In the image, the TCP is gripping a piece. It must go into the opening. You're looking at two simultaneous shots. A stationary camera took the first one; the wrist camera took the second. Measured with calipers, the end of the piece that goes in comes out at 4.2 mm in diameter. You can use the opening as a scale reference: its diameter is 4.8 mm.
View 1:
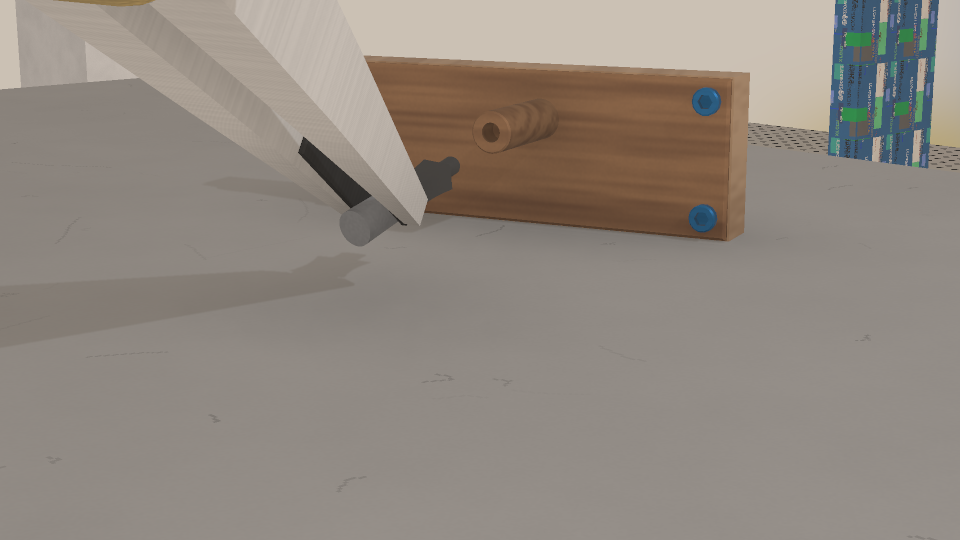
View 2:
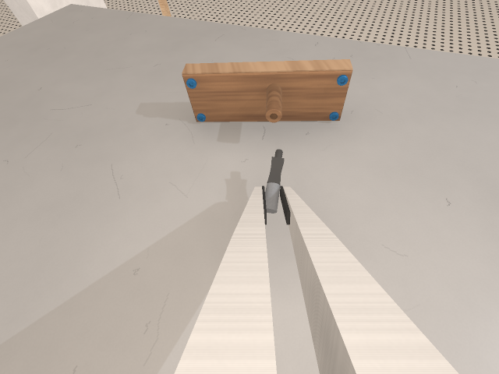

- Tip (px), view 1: (453, 164)
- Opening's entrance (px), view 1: (490, 132)
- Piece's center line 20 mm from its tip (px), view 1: (400, 198)
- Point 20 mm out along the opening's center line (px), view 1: (451, 143)
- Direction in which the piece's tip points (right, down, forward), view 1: [0.56, -0.42, 0.71]
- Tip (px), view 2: (279, 150)
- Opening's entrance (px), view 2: (273, 116)
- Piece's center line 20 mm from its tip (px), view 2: (274, 182)
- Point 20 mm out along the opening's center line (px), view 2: (273, 138)
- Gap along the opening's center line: 26.2 mm
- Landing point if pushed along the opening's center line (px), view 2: (279, 121)
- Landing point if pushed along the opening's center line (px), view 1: (504, 148)

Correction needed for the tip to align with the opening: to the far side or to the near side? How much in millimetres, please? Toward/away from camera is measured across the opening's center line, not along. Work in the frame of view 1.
2.3 mm to the far side

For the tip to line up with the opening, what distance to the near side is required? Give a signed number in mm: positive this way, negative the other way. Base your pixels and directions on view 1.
-2.3

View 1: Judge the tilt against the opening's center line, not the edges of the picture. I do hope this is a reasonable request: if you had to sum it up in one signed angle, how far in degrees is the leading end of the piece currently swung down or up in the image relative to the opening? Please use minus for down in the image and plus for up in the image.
+11°

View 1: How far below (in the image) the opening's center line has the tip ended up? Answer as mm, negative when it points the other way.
+4.6

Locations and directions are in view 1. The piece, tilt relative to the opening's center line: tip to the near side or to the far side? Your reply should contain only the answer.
Near side

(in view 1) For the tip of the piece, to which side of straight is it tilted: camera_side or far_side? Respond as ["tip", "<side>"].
["tip", "camera_side"]

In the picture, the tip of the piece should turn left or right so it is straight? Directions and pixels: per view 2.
left
